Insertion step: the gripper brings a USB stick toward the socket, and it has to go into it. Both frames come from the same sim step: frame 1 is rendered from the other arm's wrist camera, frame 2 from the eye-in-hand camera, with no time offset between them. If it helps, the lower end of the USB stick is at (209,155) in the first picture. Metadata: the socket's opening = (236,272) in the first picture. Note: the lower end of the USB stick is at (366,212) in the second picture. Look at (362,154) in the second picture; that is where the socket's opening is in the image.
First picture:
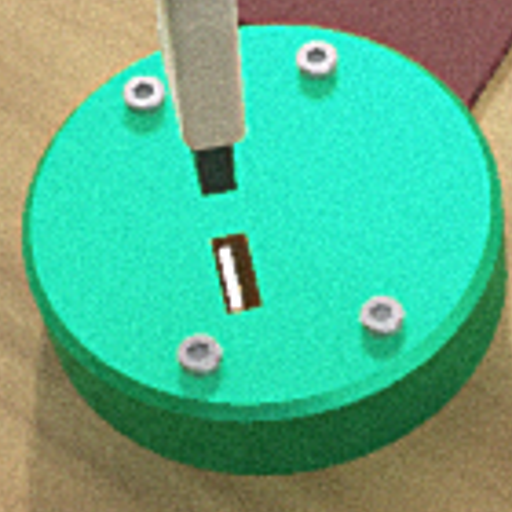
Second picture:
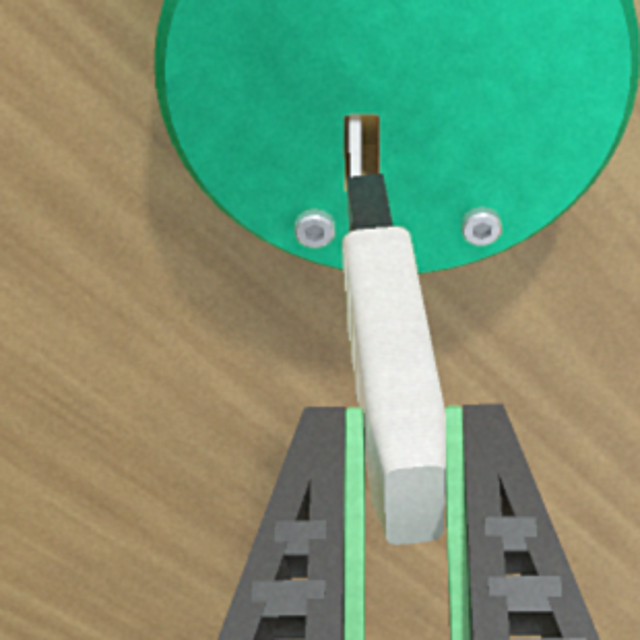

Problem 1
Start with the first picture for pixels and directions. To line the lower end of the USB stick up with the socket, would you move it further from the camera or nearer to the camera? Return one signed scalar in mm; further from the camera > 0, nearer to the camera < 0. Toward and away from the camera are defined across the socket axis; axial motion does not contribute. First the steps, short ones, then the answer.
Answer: The first picture: tip at (209,155), socket at (236,272)
The second picture: tip at (366,212), socket at (362,154)
Let g be the gap along the axis, d the offset away from the first picture's camera, and s the offset to the right in the first picture
s ≈ 0.4 mm
In the first picture it looks 14.5 mm out along the axis: 0.59 g + 0.81 d = 14.5
In the second picture it looks 7.1 mm out along the axis: 0.55 g - 0.84 d - 0.01 s = 7.1
Solving: g = 19.1 mm, d = 4.0 mm
So: -4.0
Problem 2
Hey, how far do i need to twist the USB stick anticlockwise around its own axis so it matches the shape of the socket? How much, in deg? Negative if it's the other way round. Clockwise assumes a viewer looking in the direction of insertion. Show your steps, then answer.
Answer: Across its tip, its midline runs from (191,158) to (227,152)
Matched to the socket, that would run from (191,158) to (228,152)
So it's rolled about 1° anticlockwise
So: -1
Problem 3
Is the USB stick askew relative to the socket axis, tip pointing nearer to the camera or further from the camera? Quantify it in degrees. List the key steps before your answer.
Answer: If it were straight, the USB stick would be seen about 39° from end-on
It's seen about 36° from end-on
Its rear end leans 39 - 36 = 3° nearer to the camera, so its tip points further from the camera
So: 3 degrees further
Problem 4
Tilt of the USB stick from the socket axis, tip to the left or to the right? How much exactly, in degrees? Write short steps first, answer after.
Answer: Tip at (209,155)
20 mm back along its center line: (199,51)
If it were straight, that would be at (182,45)
The difference has a component of 15.2 px to the right
At about 8.71 px/mm, that's 15.2 / 8.71 = 1.7 mm
Its rear end leans asin(1.7 / 20) = 5° that way, so its tip points to the left
So: 5 degrees left
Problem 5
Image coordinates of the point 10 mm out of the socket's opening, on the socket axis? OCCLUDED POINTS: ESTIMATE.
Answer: (224,226)
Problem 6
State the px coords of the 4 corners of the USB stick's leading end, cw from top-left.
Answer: (182,118), (217,112), (238,192), (201,198)
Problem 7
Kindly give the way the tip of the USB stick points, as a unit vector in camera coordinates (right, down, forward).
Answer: [-0.09, 0.38, 0.92]
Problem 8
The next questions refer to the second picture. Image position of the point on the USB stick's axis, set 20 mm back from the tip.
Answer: (385,326)
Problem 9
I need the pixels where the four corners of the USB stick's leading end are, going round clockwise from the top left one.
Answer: (346,175), (383,172), (385,248), (349,251)
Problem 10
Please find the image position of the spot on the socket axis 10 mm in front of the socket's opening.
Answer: (363,196)
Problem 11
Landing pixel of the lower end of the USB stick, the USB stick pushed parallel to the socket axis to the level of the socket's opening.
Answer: (364,129)
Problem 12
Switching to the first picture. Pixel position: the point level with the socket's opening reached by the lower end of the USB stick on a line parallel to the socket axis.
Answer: (233,247)
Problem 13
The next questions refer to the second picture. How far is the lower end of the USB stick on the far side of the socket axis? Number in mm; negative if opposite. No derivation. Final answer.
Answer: -4.0
